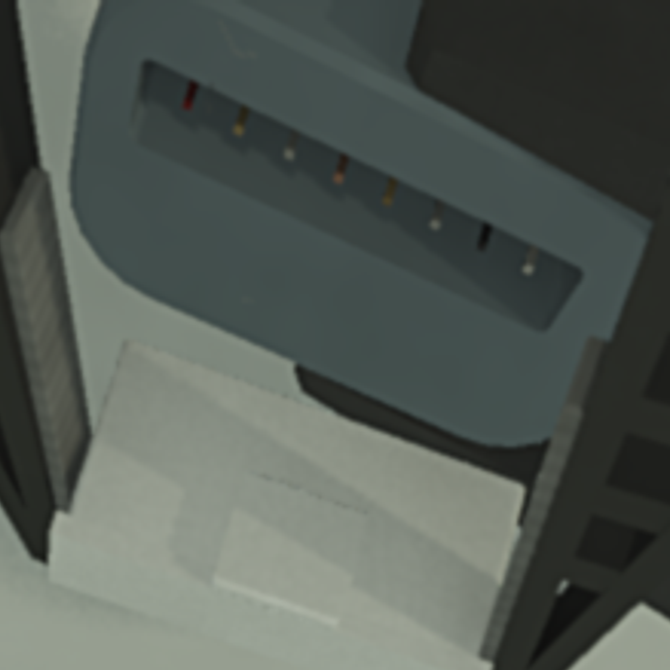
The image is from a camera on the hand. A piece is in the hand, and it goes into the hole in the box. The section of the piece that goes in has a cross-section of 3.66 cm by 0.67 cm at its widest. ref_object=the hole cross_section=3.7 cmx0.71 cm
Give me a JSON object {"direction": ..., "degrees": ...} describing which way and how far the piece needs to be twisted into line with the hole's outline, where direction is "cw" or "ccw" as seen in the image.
{"direction": "cw", "degrees": 4}
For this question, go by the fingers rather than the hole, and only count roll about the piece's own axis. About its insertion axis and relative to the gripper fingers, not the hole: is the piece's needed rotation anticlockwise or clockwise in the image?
anticlockwise
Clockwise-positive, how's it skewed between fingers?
+11°
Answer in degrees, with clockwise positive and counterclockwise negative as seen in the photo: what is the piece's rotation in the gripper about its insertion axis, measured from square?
+11°
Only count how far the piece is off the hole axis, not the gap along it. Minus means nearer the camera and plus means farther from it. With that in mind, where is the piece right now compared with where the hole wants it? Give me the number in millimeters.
+13 mm
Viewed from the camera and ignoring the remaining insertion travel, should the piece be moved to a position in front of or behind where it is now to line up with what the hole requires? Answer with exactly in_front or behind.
in_front
